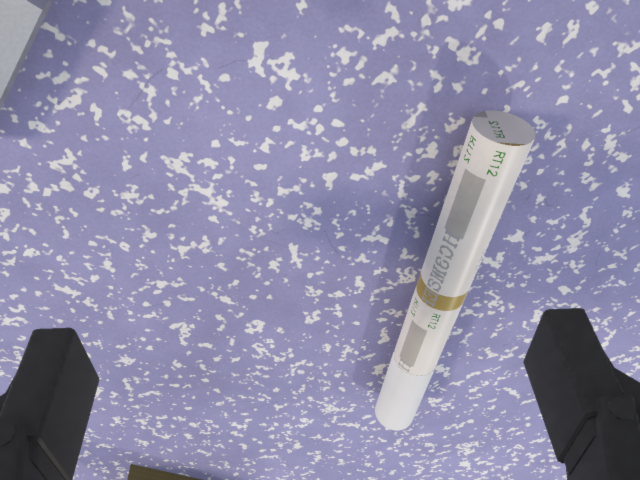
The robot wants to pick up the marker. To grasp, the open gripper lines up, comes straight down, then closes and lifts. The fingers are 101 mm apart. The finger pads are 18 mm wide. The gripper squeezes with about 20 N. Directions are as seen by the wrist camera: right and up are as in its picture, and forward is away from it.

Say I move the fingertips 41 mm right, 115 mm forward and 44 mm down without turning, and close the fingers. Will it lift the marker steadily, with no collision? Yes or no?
Yes

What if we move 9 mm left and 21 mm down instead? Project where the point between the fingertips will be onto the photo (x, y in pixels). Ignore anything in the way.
[274, 437]

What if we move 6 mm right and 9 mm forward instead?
[336, 338]

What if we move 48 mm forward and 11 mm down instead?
[314, 352]

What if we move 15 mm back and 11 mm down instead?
[311, 415]
